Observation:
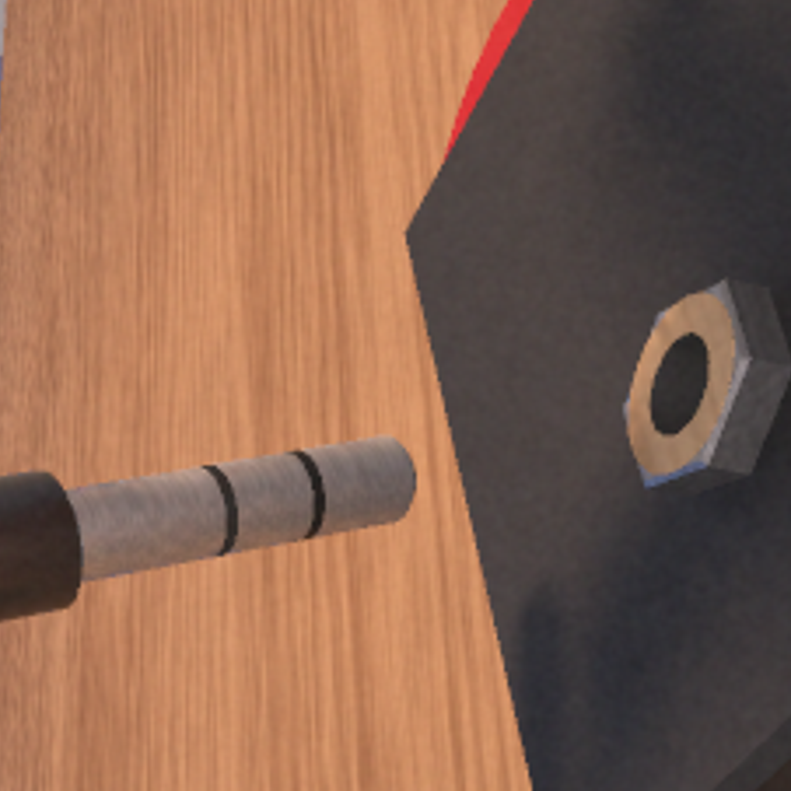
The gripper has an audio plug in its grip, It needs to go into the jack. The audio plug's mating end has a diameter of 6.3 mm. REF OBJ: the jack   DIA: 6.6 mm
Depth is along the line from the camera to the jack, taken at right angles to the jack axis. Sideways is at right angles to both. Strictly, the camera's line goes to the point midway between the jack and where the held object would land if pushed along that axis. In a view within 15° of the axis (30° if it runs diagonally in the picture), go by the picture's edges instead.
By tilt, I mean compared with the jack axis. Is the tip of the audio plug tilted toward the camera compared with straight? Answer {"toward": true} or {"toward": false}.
{"toward": false}
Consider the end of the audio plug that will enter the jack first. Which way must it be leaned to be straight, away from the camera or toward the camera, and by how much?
Toward the camera, 12°
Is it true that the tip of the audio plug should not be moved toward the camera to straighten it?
No
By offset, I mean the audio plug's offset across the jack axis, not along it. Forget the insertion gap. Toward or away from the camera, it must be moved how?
Toward the camera
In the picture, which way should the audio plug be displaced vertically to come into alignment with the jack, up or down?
Up
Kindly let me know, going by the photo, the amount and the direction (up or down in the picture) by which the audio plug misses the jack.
Down, 9.5 mm
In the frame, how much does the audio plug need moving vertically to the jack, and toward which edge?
9.5 mm, toward the top edge
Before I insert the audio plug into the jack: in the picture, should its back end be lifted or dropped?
Lifted
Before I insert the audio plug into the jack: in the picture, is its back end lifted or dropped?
Dropped
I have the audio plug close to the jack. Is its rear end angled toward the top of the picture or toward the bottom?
Bottom
